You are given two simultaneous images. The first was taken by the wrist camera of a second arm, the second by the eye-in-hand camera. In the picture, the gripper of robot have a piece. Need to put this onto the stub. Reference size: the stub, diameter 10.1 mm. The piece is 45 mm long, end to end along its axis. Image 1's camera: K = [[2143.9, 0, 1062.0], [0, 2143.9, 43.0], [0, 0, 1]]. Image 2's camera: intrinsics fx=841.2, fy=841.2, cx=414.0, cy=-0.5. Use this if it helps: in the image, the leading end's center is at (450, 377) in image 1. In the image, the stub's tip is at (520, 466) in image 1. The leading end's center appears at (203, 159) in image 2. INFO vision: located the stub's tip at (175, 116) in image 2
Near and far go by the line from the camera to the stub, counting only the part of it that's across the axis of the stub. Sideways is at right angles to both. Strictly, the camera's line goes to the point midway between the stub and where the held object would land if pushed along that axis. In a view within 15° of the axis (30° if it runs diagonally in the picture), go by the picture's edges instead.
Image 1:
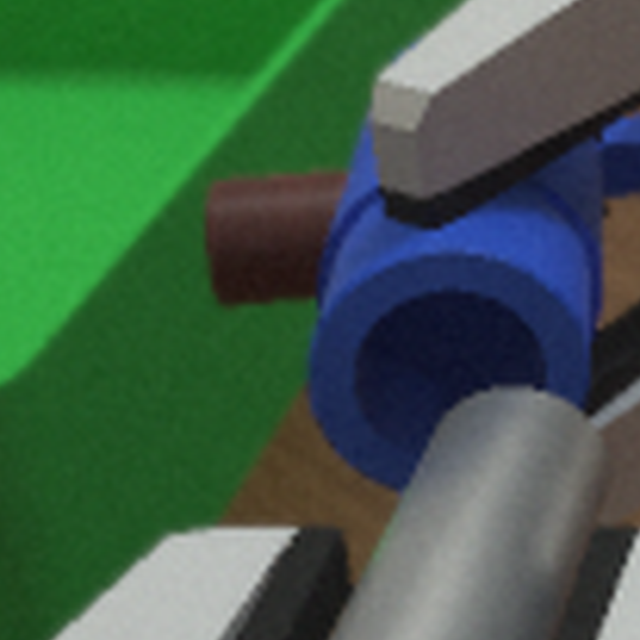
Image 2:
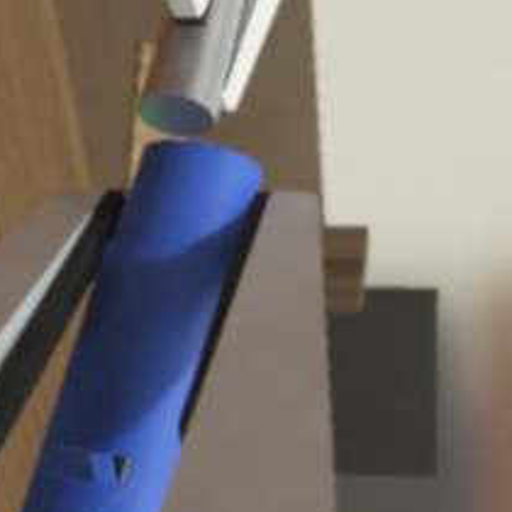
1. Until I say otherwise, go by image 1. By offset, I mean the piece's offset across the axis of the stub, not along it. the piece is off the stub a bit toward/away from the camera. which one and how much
toward, 1.1 mm
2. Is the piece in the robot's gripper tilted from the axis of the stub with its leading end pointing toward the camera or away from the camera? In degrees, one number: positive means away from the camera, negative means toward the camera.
-11
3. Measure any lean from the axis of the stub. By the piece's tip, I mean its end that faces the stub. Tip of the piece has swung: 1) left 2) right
2
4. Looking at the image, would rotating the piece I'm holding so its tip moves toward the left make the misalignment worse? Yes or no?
No
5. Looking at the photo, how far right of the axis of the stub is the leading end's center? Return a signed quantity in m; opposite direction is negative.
-0.0056
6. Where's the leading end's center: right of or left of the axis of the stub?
Left
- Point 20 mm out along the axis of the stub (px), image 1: (594, 292)
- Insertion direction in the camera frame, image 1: [0.00, 0.37, -0.93]
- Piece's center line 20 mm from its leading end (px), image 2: (158, 320)
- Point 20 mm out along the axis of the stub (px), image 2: (135, 264)
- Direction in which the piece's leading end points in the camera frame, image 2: [0.15, -0.87, 0.47]
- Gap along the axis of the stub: 0.0036 m
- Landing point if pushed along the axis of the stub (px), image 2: (209, 135)
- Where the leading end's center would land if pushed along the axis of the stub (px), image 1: (433, 411)
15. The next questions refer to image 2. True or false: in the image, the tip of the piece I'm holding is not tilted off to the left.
True
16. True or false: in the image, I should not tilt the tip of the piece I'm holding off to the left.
False
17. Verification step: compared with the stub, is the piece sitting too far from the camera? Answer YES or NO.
YES
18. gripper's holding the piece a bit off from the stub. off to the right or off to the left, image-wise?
to the right
